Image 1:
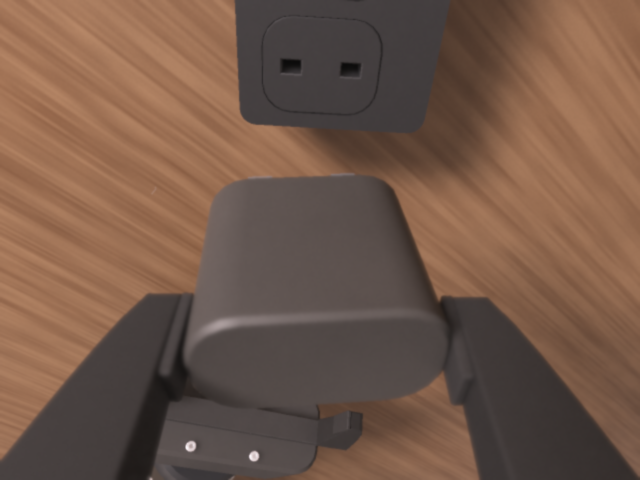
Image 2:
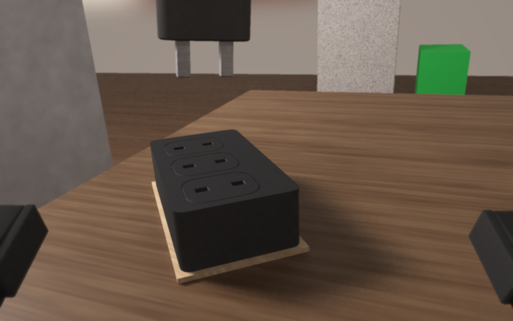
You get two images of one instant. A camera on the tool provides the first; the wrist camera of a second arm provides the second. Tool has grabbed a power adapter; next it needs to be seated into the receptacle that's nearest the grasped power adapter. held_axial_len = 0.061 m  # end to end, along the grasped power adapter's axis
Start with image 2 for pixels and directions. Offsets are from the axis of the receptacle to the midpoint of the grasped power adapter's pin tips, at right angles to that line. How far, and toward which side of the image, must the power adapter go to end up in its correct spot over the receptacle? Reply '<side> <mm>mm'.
right 2.8mm
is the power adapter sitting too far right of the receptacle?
no
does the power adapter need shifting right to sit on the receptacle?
yes
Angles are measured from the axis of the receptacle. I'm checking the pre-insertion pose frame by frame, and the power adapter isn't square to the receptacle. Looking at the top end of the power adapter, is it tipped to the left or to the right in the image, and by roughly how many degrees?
To the right, about 5°
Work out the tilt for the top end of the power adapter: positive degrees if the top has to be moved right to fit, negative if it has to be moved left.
-5°
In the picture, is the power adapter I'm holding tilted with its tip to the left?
Yes
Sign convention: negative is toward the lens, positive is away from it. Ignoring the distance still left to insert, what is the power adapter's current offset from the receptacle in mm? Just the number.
-9.8
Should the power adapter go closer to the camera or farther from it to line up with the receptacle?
Farther
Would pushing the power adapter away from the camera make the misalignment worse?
No
